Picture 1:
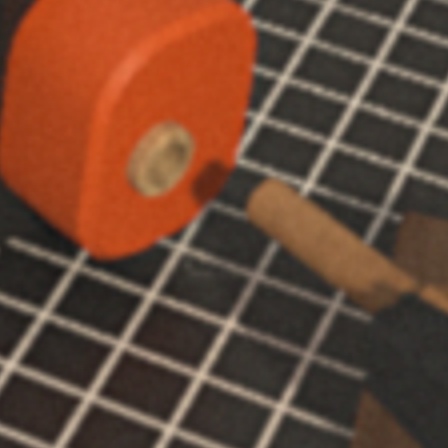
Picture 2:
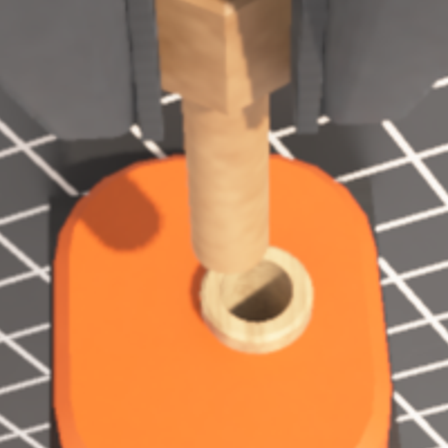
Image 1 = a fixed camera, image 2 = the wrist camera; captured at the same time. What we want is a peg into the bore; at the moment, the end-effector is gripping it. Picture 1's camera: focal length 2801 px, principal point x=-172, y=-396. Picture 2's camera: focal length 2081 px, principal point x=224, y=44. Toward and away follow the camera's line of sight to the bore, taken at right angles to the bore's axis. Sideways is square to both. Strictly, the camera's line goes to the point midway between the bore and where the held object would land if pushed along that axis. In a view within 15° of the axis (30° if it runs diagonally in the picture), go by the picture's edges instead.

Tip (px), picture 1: x=264, y=199
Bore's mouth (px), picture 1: x=167, y=165
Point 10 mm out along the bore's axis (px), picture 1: x=225, y=209
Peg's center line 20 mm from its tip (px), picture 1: x=389, y=294
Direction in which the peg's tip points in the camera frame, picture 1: [-0.61, -0.41, 0.68]
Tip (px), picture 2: x=229, y=240
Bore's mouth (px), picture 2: x=256, y=290
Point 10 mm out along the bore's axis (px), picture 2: x=255, y=229
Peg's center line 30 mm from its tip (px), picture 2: x=222, y=11
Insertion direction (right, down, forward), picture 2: [0.02, 0.59, 0.81]
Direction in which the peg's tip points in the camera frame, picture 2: [0.02, 0.59, 0.81]
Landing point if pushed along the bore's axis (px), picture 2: x=232, y=325
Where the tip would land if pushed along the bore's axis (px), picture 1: x=184, y=137
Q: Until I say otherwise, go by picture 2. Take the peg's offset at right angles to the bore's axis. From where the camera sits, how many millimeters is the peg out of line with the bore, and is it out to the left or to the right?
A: 2.1 mm, to the left
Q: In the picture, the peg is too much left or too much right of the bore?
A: Too much left
